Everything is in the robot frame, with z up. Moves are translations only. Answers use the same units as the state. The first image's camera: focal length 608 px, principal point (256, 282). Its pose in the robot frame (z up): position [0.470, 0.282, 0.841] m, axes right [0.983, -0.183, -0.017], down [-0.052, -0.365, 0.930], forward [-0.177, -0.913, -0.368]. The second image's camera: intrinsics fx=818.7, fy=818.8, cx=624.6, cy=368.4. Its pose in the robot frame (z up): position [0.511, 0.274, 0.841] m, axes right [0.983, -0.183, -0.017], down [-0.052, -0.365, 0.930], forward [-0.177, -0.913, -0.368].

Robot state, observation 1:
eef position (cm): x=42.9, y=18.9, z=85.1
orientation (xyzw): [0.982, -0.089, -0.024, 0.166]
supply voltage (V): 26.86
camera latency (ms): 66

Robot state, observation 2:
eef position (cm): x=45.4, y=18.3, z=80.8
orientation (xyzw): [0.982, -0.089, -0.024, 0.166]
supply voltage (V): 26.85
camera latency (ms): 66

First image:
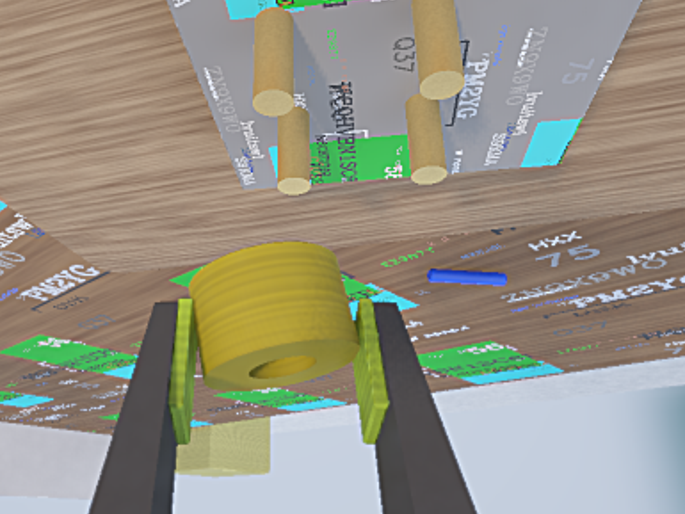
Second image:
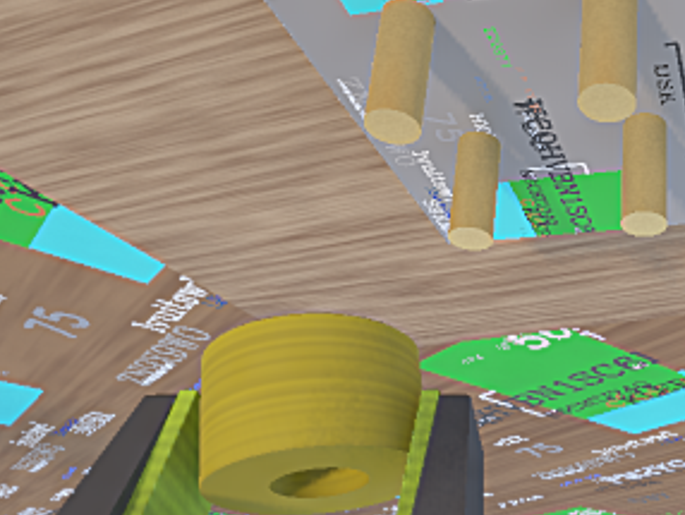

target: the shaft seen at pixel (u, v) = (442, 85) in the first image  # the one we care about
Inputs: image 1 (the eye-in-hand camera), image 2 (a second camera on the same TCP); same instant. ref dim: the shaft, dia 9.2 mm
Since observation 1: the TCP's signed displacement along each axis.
x=2.5, y=-0.6, z=-4.3
